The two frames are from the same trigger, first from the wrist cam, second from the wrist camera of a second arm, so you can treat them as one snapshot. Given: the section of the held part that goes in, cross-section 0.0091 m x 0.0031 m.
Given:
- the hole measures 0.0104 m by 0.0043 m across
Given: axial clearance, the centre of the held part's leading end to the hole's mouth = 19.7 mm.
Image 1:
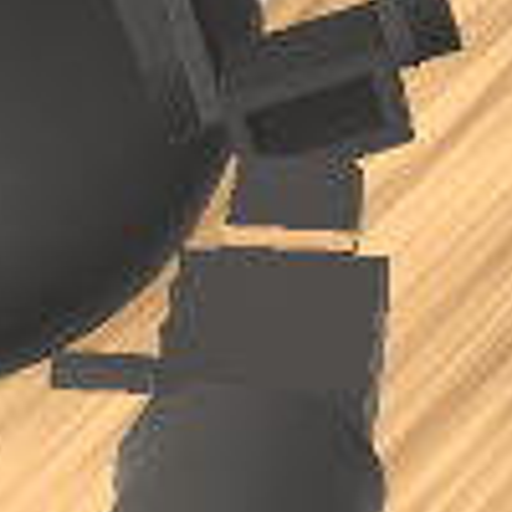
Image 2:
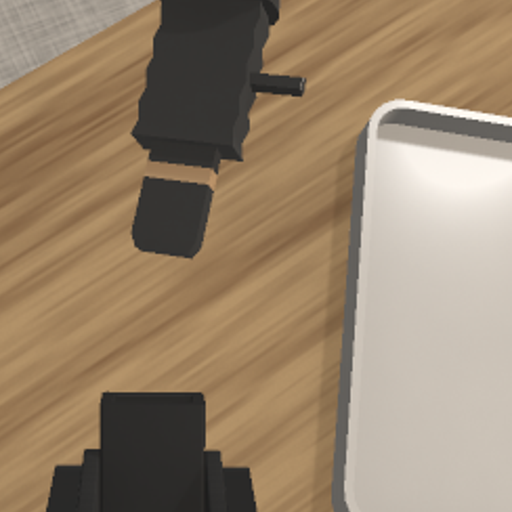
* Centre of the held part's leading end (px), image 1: [302, 172]
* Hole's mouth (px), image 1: [317, 120]
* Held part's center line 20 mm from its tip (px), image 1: [274, 335]
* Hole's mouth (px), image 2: [152, 398]
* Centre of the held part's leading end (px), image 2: [163, 252]
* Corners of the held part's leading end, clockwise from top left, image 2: [134, 246], [187, 253], [192, 258], [140, 251]
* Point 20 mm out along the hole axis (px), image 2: [154, 249]
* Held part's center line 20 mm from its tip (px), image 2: [194, 111]
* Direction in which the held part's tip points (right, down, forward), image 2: [-0.21, 0.95, -0.22]
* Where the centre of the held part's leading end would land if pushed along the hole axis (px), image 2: [161, 399]
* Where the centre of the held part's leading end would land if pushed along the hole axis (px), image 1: [299, 116]
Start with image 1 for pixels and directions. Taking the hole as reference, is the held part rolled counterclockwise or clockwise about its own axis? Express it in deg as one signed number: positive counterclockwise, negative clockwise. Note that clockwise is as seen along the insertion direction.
-18.5
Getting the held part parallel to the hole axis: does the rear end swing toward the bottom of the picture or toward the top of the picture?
Up
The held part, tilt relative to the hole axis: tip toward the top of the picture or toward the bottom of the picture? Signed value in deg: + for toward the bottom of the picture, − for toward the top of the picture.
-20.3
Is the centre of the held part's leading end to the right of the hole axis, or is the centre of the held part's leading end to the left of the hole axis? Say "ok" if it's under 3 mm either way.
ok
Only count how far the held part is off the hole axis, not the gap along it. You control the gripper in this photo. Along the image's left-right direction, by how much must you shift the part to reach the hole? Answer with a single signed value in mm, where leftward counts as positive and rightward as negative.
-1 mm
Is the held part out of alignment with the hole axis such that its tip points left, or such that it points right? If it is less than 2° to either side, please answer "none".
Right
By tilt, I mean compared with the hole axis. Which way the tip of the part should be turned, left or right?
It should be turned to the left.
